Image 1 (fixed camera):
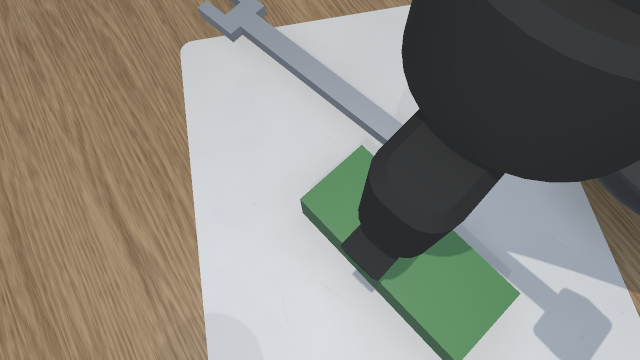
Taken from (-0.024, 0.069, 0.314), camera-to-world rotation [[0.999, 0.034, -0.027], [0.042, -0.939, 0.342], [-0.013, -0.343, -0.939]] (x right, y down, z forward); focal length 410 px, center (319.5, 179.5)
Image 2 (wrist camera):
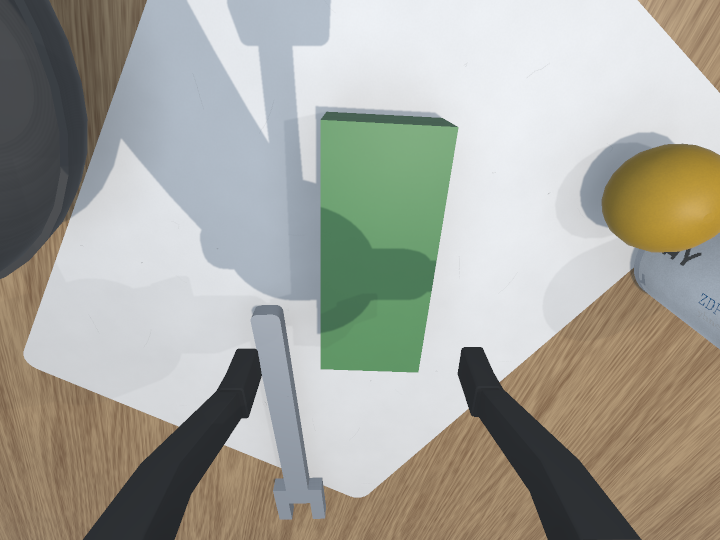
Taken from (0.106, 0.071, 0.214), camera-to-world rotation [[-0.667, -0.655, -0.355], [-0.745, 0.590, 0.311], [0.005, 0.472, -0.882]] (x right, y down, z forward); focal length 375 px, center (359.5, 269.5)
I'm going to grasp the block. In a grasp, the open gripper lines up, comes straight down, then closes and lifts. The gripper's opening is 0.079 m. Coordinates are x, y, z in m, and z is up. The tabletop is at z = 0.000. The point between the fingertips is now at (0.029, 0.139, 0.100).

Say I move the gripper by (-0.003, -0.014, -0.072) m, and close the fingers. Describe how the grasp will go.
It's held firmly, and lifts cleanly.
